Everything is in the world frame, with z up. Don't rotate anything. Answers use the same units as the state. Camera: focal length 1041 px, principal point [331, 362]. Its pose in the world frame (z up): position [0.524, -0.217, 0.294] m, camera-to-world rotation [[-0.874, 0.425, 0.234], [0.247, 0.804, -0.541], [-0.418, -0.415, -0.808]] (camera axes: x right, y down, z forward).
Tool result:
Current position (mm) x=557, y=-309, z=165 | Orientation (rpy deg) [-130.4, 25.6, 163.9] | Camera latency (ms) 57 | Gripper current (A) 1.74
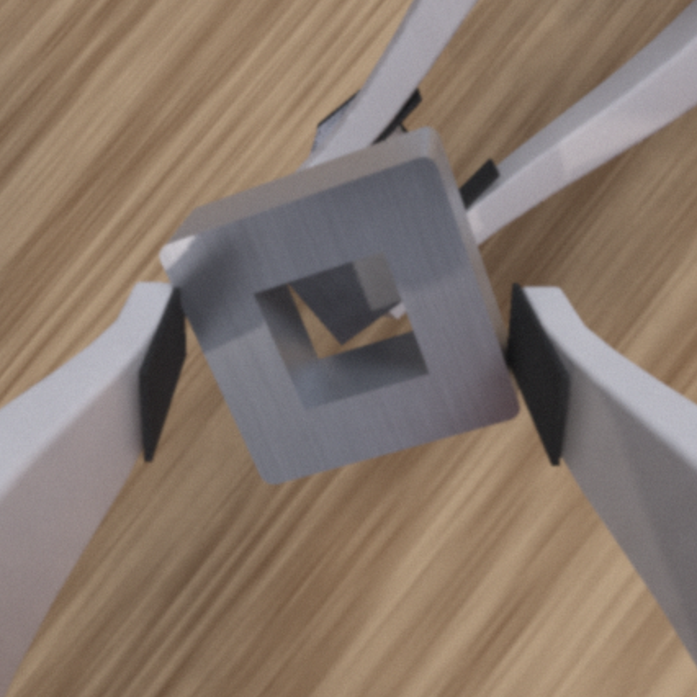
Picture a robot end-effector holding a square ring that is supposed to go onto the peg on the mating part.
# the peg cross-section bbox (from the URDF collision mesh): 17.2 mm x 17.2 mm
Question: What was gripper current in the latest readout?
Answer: 1.74 A
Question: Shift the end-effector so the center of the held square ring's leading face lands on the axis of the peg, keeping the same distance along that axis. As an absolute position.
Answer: x=559, y=-308, z=163
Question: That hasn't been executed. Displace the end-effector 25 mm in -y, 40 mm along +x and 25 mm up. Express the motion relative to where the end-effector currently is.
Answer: x=40, y=-25, z=25
